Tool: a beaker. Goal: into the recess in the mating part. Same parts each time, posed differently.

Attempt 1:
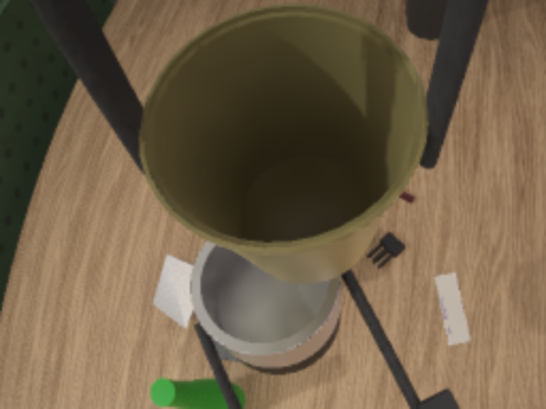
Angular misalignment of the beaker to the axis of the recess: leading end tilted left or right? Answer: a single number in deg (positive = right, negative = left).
3
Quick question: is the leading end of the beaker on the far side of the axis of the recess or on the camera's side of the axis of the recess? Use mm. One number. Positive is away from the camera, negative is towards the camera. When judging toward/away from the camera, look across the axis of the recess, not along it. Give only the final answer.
7.1
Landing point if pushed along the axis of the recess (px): (311, 248)

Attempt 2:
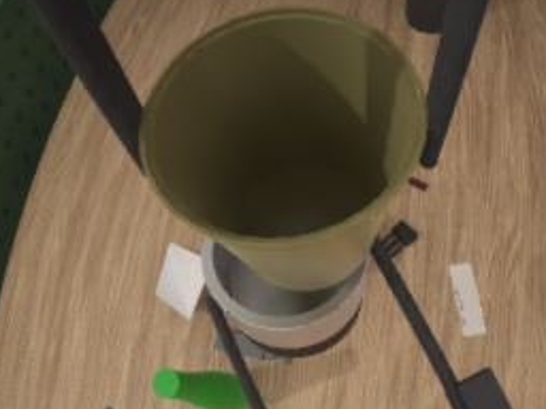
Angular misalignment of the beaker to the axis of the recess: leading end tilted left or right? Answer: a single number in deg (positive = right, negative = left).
2
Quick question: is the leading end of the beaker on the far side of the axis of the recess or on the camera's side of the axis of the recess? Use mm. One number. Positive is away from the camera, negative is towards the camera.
3.7
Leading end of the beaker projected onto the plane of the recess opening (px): (306, 232)

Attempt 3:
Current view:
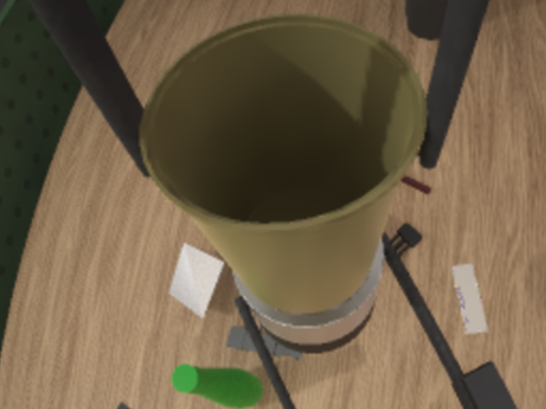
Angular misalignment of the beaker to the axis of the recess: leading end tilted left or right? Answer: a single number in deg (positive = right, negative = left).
0
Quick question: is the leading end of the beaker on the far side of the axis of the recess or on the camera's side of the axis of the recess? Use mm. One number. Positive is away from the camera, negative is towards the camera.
-8.2
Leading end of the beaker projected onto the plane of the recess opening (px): (308, 271)

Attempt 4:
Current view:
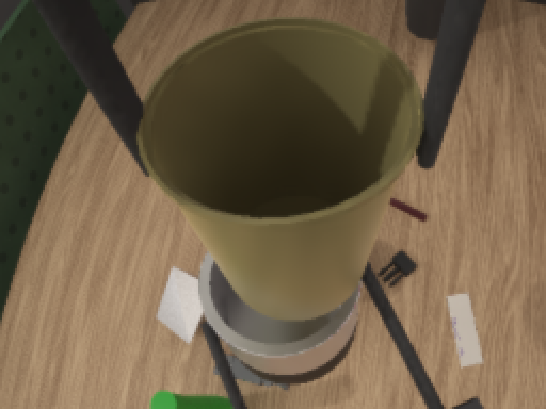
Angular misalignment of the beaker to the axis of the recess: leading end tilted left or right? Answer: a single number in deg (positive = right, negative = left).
-2
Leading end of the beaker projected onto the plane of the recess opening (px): (298, 271)

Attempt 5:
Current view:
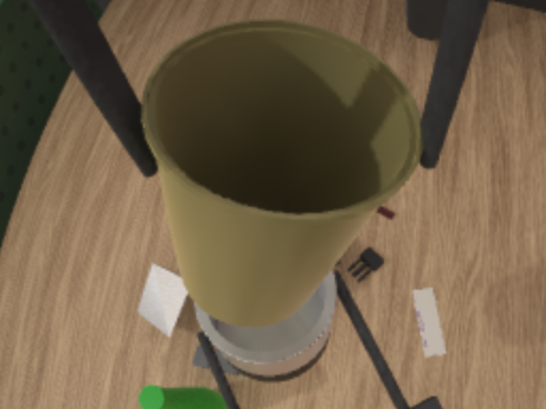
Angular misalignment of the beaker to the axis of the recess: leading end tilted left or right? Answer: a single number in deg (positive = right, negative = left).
-12
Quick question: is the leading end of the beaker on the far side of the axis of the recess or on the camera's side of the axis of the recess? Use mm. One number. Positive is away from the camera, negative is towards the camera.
-3.3
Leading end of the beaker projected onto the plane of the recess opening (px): (261, 300)

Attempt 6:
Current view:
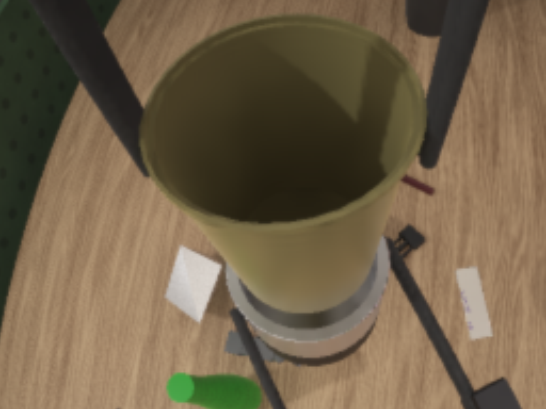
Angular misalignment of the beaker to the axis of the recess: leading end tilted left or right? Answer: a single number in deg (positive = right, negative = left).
0
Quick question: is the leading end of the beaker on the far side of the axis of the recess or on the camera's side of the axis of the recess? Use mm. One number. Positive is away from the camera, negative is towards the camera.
0.0
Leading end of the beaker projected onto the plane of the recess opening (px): (306, 260)

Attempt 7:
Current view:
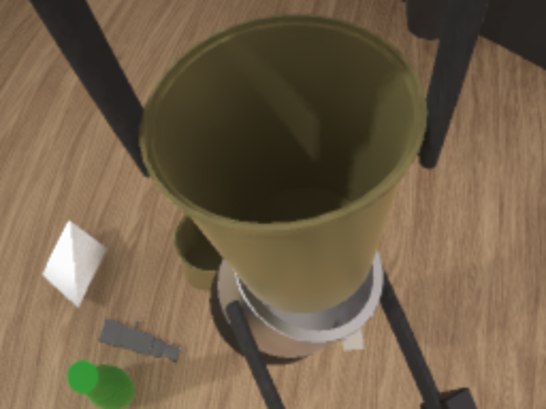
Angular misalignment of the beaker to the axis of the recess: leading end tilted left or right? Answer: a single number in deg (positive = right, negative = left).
25
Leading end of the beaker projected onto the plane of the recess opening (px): (289, 262)

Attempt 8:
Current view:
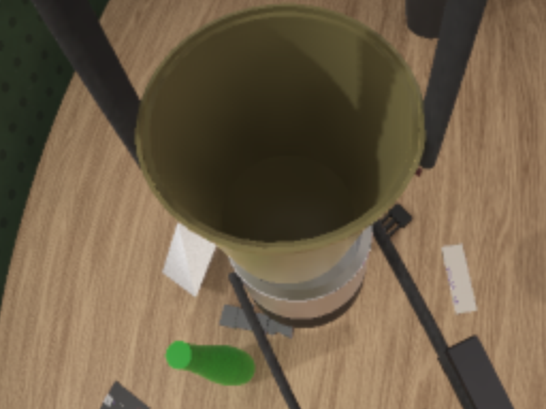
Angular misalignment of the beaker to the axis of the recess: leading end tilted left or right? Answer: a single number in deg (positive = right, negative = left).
-2
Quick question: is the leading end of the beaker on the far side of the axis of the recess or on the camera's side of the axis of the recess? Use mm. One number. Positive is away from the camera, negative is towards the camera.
-7.3
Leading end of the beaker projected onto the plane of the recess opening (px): (294, 246)
